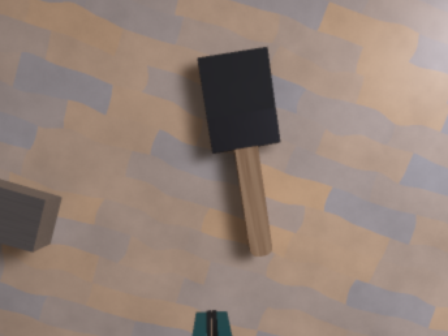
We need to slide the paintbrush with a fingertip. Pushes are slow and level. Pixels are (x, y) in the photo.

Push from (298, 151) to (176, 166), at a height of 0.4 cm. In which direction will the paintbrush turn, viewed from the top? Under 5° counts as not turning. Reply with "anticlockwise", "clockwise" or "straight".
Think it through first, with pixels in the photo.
In the photo, it goes mostly left.
The center of mass is at (244, 137).
The push's line passes below the center of mass.
Pushing left, below the center of mass, turns it clockwise.
Answer: clockwise
